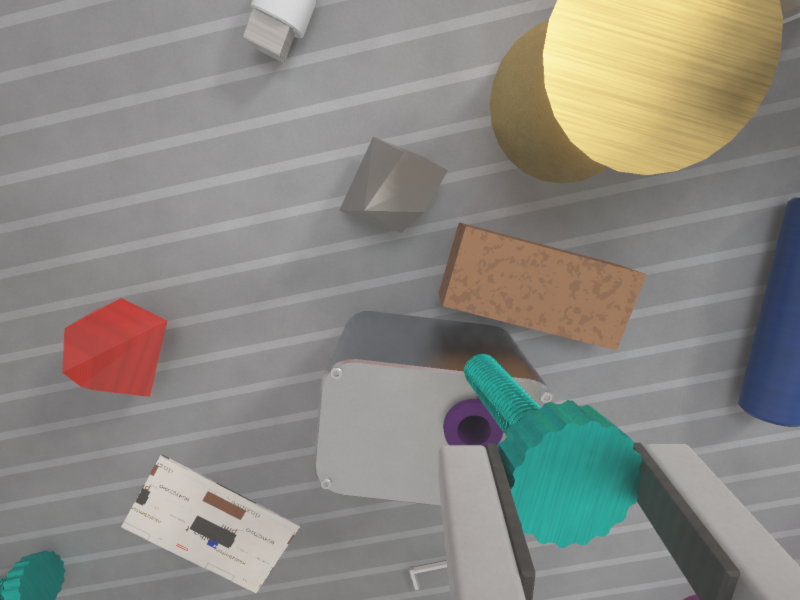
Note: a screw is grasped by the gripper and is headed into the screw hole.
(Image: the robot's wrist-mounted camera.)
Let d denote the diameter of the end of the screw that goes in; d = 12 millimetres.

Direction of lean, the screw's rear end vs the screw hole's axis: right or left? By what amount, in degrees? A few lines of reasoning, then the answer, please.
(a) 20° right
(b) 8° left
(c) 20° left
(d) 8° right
Tip at (480, 369)
50 mm back along its center line: (545, 448)
If it were straight, that would be at (515, 452)
The difference has a component of 30.4 px right
At about 4.35 px/mm, that's 30.4 / 4.35 = 7.0 mm
Its rear end leans asin(7.0 / 50) = 8° that way, so its tip points left
Final answer: d

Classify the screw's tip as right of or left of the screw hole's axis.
Right

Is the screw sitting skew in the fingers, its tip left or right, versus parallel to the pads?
Left

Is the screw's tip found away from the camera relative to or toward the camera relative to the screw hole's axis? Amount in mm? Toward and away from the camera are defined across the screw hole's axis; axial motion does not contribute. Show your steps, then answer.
Tip at (480, 369), screw hole at (473, 430)
Gap along the axis ≈ 2.9 mm
Pushed straight in, it lands at (478, 366)
Its miss has a component of 59.7 px toward the camera
Scale that way ≈ 2.6 px/mm
Offset = 59.7 / 2.6 = 23.0 mm
Final answer: Toward, 23.0 mm
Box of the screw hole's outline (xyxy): [456, 415, 490, 445]
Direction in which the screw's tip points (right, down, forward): [-0.13, -0.22, 0.97]
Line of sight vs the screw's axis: 28°
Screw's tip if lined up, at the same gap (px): (475, 434)
